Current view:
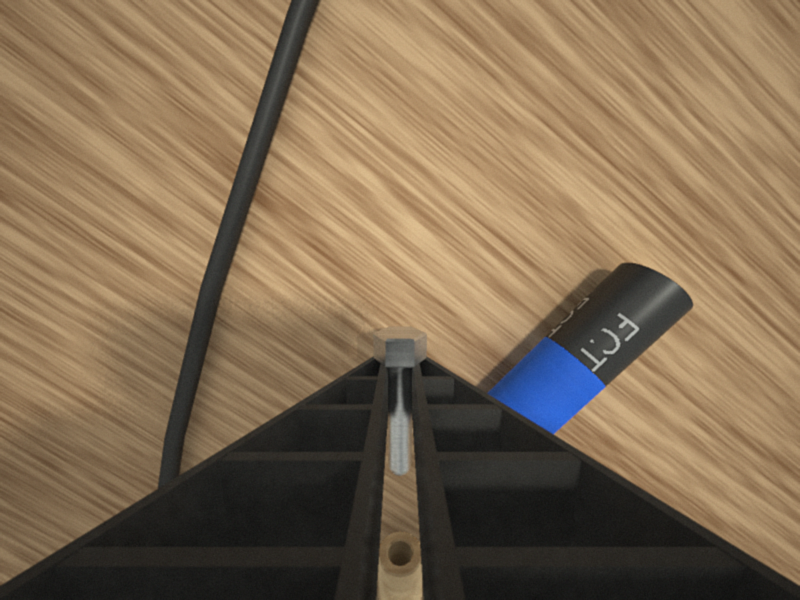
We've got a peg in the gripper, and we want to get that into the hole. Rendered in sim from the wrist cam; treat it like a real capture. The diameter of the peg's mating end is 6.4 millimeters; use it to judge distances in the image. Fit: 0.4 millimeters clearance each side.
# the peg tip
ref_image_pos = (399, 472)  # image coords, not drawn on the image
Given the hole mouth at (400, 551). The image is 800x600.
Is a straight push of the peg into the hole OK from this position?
Yes. It's lined up and straight, so push it straight in.
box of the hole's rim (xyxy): [387, 539, 412, 564]
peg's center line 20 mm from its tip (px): (399, 405)
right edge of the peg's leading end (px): (405, 472)
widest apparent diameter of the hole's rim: 25 px
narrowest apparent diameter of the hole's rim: 24 px
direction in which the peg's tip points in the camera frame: [0.00, 0.98, 0.18]
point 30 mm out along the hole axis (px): (400, 460)

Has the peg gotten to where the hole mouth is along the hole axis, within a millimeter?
no
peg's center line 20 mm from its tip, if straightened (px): (399, 406)
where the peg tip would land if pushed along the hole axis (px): (399, 551)
